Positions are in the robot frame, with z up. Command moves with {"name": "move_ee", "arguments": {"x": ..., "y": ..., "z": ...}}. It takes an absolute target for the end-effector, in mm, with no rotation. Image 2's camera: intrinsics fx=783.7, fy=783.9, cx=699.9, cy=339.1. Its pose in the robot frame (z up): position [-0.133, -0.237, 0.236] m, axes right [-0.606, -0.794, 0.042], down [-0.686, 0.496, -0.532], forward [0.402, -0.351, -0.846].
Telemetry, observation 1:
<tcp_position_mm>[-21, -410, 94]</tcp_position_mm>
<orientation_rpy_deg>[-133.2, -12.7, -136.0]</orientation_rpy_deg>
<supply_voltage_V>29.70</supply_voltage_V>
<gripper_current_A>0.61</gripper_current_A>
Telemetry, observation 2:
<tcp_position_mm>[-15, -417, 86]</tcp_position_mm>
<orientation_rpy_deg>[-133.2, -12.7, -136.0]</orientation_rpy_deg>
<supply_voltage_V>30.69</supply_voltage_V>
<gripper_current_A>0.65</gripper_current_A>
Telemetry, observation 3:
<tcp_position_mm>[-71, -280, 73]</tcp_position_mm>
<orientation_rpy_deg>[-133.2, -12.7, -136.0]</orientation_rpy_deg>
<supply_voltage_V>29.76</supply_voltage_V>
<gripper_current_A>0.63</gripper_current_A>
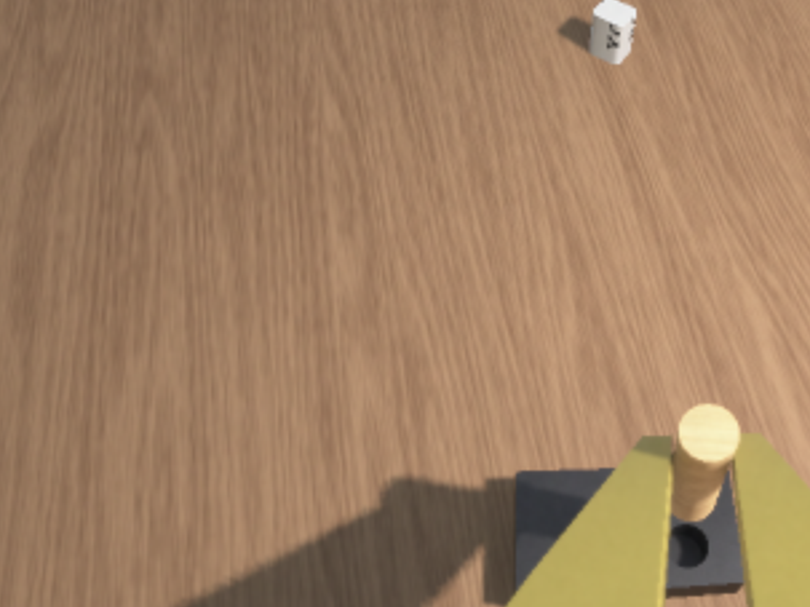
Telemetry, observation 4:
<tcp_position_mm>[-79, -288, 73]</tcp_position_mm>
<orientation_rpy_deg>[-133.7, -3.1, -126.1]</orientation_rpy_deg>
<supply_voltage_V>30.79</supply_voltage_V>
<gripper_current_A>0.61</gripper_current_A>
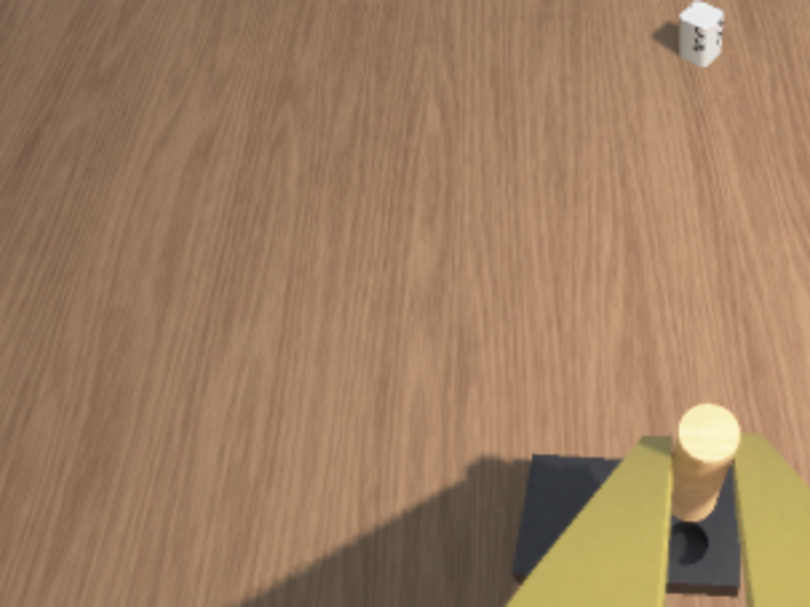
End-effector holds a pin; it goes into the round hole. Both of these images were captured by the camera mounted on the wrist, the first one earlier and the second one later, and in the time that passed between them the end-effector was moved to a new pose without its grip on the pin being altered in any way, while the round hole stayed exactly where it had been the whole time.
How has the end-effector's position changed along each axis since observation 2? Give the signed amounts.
[-64, 129, -13]

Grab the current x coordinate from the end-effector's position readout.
-79

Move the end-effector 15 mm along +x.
{"name": "move_ee", "arguments": {"x": -64, "y": -288, "z": 73}}
